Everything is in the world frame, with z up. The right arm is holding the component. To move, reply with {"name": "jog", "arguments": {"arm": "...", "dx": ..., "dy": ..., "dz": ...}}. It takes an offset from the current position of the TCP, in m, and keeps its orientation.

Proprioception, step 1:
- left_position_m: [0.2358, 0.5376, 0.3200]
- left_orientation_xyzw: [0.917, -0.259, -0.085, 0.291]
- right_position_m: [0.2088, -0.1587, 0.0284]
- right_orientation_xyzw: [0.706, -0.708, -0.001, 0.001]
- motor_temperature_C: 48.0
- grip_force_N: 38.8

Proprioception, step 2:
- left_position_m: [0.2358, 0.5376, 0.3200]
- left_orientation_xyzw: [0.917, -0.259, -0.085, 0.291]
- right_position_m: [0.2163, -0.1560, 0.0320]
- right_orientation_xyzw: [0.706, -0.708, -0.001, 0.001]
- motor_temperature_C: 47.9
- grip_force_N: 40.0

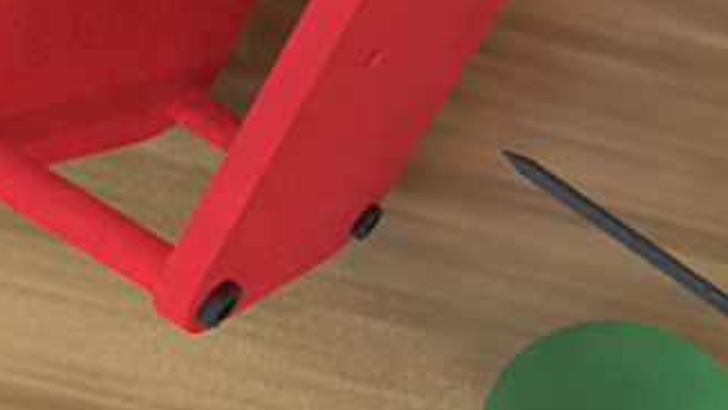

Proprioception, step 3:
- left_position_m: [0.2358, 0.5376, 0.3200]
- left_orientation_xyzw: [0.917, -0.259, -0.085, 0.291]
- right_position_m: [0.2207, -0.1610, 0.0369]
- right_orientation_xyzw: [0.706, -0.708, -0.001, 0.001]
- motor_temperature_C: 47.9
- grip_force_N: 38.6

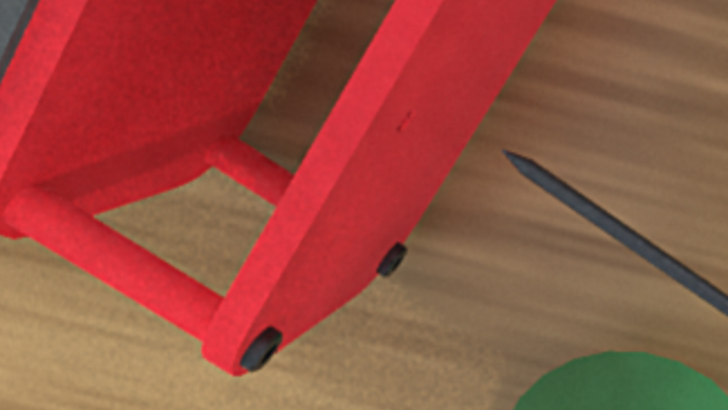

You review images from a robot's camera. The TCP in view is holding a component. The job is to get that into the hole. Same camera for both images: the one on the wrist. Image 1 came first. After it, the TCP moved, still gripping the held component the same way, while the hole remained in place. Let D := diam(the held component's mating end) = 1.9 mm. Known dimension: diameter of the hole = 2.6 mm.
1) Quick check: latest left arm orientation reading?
[0.917, -0.259, -0.085, 0.291]

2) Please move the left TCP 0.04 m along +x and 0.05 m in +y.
{"name": "jog", "arguments": {"arm": "left", "dx": 0.0400, "dy": 0.0500, "dz": 0.0000}}

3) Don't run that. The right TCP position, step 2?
[0.2163, -0.1560, 0.0320]
